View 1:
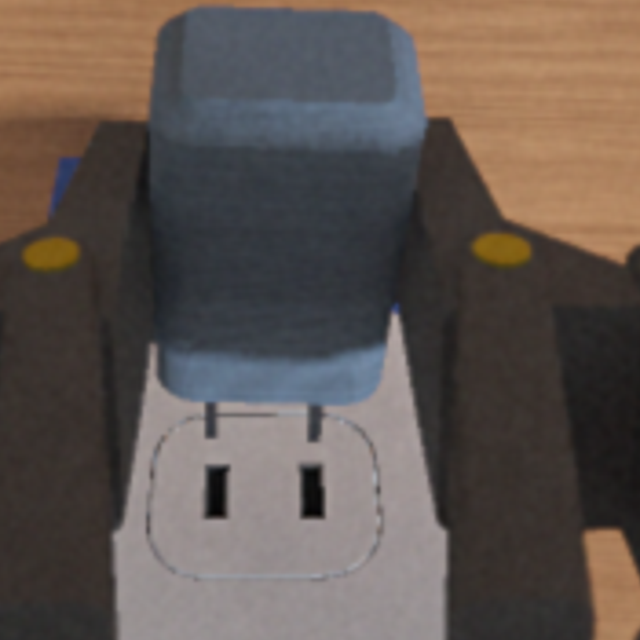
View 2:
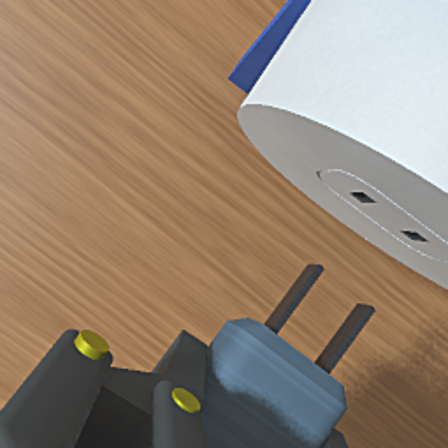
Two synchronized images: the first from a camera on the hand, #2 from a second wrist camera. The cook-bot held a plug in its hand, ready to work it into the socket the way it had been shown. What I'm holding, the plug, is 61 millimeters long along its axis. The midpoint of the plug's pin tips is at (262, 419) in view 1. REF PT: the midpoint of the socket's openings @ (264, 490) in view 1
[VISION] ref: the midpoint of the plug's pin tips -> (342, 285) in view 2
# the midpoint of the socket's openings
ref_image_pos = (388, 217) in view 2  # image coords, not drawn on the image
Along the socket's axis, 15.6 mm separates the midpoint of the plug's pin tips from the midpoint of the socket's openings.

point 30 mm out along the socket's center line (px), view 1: (260, 339)
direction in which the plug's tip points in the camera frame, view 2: [0.59, -0.80, 0.05]
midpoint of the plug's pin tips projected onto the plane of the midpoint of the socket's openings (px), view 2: (389, 217)
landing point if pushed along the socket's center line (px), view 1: (264, 493)

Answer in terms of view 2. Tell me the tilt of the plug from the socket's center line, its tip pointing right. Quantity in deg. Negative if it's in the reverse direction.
2

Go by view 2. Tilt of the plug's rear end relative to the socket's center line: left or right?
left

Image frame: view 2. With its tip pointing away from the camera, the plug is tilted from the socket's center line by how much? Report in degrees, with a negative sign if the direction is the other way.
5

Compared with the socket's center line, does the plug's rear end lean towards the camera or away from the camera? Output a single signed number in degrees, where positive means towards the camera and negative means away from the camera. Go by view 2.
5

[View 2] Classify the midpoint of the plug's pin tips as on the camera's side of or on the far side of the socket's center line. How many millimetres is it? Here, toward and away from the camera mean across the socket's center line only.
0.4 mm to the camera's side

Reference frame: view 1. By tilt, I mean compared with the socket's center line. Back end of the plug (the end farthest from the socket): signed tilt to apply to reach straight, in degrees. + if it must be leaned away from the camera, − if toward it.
5°

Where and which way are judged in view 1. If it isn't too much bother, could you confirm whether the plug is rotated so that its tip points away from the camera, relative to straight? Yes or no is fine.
Yes
